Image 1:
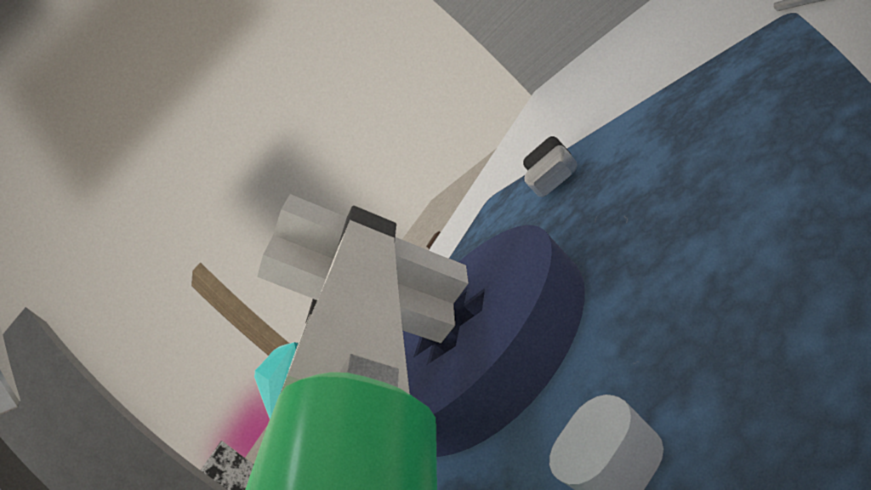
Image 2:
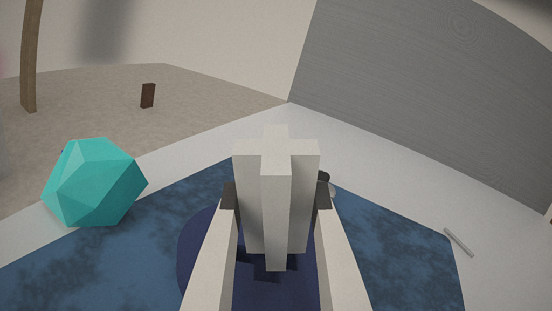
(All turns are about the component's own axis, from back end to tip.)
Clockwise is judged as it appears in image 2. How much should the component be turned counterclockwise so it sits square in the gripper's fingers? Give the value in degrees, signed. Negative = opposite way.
0

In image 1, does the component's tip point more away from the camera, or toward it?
away
